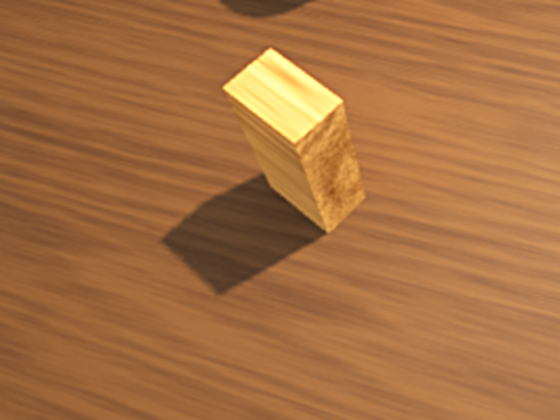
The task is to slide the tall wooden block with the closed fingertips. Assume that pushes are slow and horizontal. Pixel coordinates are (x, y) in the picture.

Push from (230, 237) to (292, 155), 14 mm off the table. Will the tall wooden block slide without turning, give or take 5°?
No
